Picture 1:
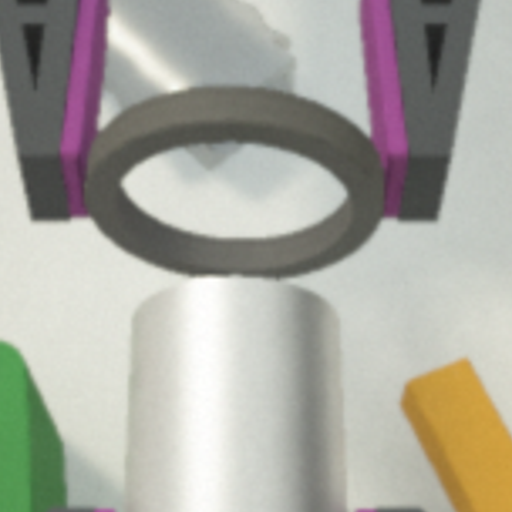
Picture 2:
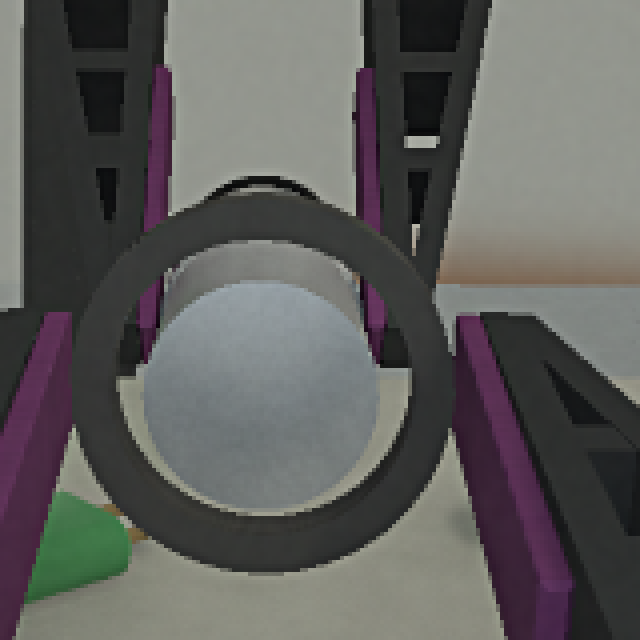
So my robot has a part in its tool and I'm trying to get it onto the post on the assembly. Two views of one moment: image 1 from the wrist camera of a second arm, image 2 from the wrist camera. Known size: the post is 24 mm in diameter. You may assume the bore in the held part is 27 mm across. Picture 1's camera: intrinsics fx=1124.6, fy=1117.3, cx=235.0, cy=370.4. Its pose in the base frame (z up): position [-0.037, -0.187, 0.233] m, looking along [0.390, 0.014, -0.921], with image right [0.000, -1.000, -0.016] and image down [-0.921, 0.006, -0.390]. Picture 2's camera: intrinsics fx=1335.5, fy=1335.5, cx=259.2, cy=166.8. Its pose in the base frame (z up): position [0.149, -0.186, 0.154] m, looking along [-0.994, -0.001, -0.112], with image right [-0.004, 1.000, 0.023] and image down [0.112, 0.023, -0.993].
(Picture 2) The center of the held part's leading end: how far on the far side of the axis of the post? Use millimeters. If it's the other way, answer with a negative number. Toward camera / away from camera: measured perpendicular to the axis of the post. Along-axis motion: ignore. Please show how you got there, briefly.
Picture 2: leading end at (263, 375), post at (260, 397)
Picture 1: leading end at (233, 212), post at (235, 326)
Let g be the gap along the axis, d the offset away from picture 2's camera, and s the offset to the right in picture 2
s ≈ 0.2 mm
In picture 2 it looks -2.0 mm out along the axis: 0.29 g + 0.96 d = -2.0
In picture 1 it looks 13.1 mm out along the axis: 0.9 g - 0.44 d = 13.1
Solving: g = 11.8 mm, d = -5.6 mm
Answer: -5.6
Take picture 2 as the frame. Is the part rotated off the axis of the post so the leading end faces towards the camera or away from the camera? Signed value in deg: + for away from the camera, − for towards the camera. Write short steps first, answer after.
If it were straight, the part would be seen about 16° from end-on
It's seen about 16° from end-on
Its back end leans 16 - 16 = 0°
Answer: 0
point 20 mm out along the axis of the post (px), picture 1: (235, 180)
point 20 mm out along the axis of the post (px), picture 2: (260, 466)
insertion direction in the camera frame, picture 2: [0.00, -0.13, 0.99]
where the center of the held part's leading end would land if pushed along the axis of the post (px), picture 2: (263, 342)
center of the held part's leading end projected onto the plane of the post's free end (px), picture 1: (233, 304)
